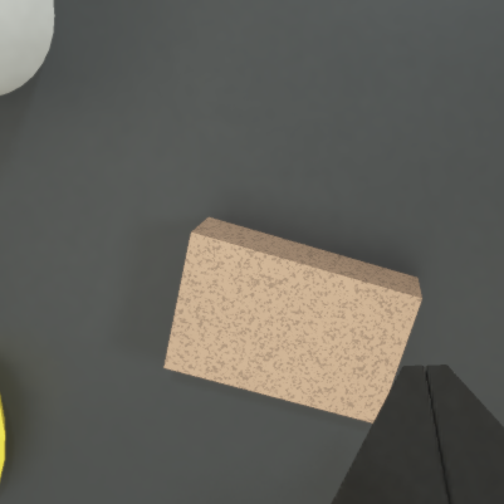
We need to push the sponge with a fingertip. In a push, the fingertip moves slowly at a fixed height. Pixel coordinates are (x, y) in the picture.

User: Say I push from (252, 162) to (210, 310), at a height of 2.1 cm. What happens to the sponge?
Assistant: It slides, and turns counterclockwise by about 30° (seen from above).
